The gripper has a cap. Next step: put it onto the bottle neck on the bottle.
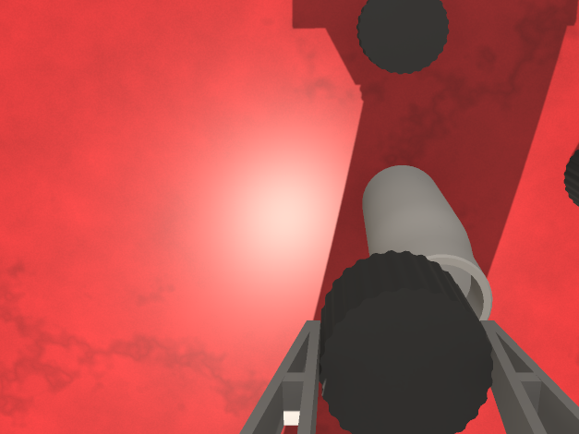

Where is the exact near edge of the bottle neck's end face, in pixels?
(427, 259)
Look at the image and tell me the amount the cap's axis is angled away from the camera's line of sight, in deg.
31 deg
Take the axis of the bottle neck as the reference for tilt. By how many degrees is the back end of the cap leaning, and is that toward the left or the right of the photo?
2°, toward the right.
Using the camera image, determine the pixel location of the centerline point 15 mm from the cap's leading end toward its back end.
(402, 354)
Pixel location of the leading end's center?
(393, 320)
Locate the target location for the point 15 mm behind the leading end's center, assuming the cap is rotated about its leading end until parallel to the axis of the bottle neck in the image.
(401, 358)
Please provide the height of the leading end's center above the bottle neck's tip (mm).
22 mm
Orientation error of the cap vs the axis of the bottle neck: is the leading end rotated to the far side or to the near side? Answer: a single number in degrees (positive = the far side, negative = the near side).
3
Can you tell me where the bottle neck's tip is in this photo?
(440, 304)
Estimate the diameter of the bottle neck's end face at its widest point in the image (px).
102 px
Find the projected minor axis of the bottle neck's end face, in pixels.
92 px
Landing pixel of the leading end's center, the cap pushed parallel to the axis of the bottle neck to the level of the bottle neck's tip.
(385, 278)
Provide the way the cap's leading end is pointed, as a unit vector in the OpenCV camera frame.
[-0.04, -0.11, 0.99]
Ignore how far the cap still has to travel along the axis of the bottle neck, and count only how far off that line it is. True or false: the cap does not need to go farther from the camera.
False
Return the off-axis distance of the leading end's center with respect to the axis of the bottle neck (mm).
21 mm
